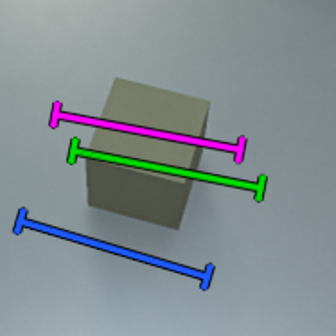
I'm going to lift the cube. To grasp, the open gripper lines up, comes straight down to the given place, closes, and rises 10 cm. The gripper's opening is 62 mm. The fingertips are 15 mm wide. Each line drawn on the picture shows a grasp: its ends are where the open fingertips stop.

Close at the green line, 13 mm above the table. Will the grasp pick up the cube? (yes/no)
yes
